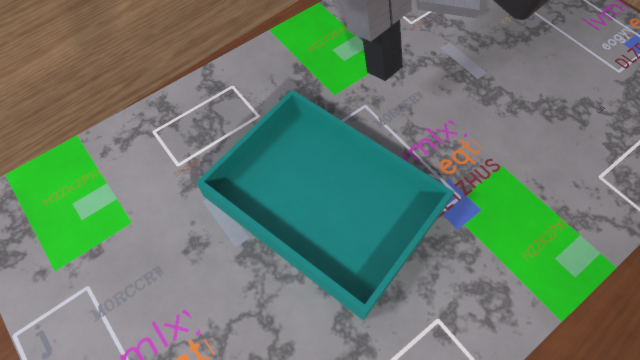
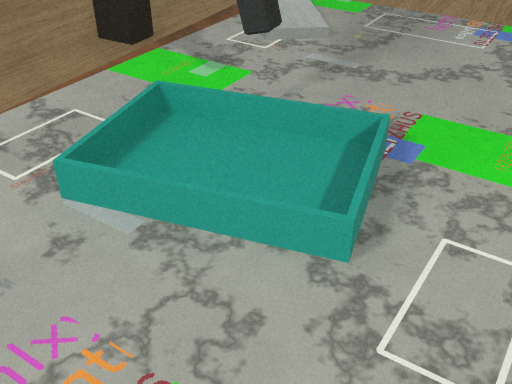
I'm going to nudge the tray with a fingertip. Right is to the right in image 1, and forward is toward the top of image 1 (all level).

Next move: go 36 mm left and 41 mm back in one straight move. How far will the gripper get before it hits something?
All the way
